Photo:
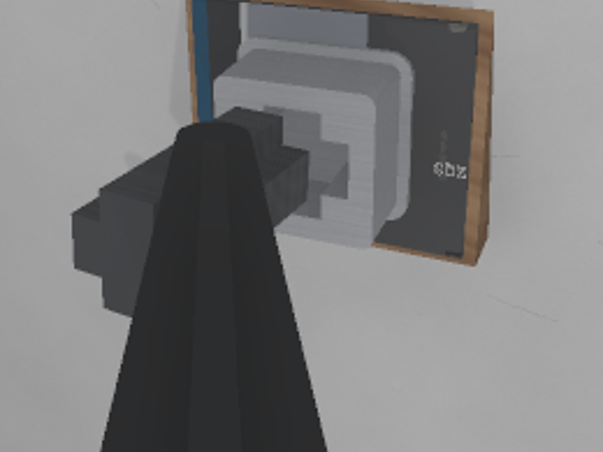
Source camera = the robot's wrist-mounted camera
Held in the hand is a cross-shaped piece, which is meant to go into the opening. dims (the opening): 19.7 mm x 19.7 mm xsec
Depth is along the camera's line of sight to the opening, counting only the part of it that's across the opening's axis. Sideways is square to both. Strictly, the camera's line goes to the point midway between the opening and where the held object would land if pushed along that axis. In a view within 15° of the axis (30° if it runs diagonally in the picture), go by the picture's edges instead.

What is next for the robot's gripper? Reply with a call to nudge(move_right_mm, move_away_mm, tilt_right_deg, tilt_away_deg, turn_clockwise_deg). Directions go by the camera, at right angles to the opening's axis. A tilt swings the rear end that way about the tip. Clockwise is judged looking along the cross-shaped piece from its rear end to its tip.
nudge(4.2, 1.1, 6, 0, -2)

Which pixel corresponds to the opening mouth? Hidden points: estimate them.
(292, 163)

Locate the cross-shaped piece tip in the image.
(257, 163)

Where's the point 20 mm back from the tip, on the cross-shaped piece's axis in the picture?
(192, 211)

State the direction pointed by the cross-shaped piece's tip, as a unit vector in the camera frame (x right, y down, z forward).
[0.51, -0.32, 0.80]

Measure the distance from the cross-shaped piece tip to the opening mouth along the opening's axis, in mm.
8.4

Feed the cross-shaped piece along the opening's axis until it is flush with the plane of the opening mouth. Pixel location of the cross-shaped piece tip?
(277, 142)
